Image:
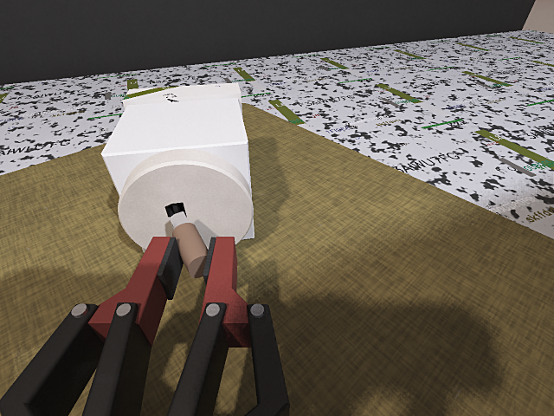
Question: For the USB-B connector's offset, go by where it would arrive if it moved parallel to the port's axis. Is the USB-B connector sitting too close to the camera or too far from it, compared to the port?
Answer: Too close
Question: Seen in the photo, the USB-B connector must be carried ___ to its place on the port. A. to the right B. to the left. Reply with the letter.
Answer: B
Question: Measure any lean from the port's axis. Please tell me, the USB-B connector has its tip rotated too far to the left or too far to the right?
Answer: Too far to the left.
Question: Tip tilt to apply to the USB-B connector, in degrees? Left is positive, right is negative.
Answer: -19°
